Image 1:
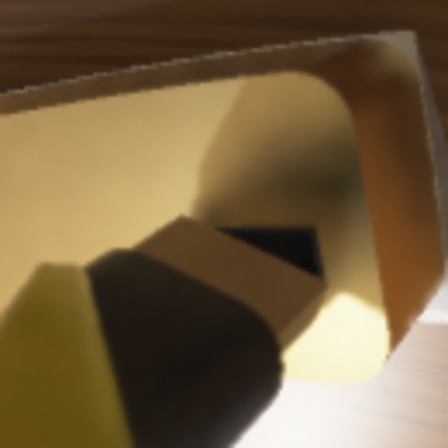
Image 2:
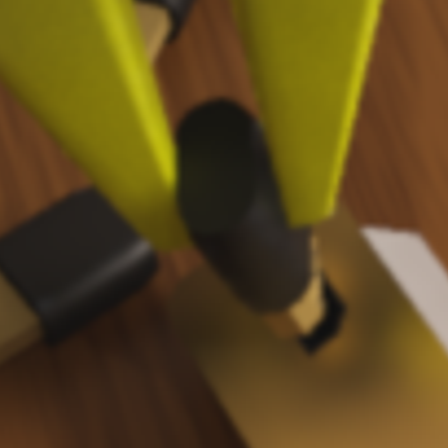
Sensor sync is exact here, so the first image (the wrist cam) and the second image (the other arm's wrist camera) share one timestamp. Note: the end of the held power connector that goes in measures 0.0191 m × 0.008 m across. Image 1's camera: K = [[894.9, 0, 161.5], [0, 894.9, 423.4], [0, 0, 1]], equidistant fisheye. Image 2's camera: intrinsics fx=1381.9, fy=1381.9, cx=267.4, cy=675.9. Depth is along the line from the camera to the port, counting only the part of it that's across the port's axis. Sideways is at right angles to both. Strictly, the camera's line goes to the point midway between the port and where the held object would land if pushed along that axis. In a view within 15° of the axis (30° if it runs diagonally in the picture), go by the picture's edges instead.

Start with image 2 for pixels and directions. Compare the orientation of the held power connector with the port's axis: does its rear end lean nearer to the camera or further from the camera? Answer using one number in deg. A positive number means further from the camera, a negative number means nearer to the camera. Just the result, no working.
0.0
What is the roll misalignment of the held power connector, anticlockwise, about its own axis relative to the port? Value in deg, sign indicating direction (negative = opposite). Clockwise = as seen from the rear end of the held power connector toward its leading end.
-26.6
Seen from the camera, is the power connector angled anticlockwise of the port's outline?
No
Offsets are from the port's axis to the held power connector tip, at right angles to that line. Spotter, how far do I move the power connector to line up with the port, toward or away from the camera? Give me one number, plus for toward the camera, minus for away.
+1.5 mm
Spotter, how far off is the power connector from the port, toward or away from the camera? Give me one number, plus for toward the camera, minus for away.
-1.5 mm
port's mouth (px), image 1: [240, 268]
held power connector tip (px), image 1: [247, 275]
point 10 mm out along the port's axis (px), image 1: [195, 304]
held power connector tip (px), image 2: [297, 283]
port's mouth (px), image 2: [302, 294]
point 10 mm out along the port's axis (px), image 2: [284, 269]
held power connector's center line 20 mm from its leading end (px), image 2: [260, 230]
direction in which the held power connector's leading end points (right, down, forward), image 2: [0.32, 0.16, 0.93]
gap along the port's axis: 0.0012 m
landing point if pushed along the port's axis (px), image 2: [299, 286]
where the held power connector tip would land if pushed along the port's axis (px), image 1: [252, 271]
